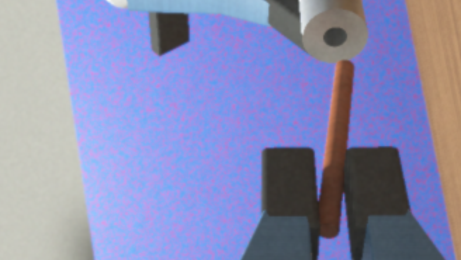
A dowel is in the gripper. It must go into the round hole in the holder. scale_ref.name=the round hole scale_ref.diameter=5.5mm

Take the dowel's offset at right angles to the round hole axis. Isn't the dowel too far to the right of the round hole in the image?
Yes
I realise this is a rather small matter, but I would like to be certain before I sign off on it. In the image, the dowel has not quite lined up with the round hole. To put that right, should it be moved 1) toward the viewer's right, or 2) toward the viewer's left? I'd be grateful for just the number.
2
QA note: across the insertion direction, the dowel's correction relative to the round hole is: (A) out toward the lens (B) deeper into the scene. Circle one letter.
A
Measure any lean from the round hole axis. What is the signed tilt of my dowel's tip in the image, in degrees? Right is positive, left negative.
9°
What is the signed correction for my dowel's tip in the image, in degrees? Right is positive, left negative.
-9°
